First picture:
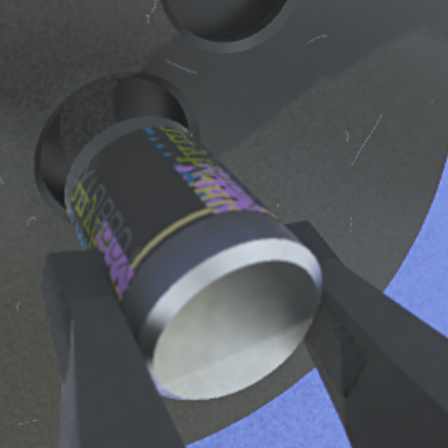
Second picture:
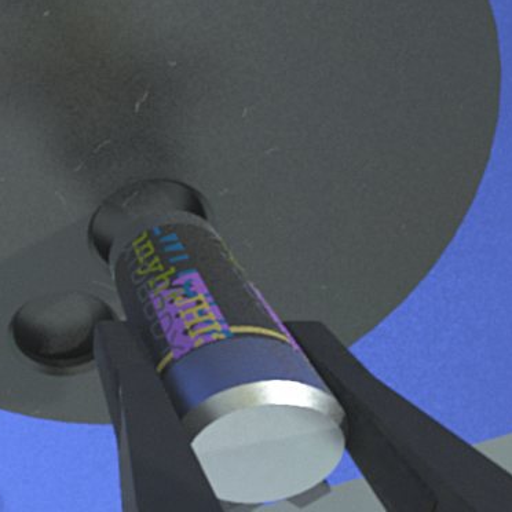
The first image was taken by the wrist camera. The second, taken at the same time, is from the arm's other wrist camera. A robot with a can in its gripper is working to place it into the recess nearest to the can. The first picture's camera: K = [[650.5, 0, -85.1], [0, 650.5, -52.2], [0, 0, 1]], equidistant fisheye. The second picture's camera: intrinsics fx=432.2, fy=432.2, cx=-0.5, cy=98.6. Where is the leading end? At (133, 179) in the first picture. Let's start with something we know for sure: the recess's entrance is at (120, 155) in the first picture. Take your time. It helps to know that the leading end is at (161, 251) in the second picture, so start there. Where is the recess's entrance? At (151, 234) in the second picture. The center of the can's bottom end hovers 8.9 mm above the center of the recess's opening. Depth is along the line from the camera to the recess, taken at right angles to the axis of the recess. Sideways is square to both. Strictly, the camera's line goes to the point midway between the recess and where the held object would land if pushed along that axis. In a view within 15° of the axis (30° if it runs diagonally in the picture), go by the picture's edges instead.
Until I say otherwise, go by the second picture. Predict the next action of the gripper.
It's lined up and straight, so push it straight in.
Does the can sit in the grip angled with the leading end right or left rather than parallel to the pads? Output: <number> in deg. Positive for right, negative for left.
1
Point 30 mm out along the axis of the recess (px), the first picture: (171, 227)
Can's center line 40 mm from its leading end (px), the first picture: (213, 296)
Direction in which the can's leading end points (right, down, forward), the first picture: [-0.01, -0.13, 0.99]
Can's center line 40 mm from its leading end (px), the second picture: (235, 398)
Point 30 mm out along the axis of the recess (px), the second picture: (192, 319)
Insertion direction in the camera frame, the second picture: [0.01, -0.35, 0.94]
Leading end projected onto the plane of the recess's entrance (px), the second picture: (151, 230)
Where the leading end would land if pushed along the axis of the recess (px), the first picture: (119, 161)
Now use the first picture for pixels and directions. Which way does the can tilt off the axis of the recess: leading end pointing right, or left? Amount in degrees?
0°
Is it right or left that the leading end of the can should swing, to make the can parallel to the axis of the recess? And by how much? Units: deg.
0°
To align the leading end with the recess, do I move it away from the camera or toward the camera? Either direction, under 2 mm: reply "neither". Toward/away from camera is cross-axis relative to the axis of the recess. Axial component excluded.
neither
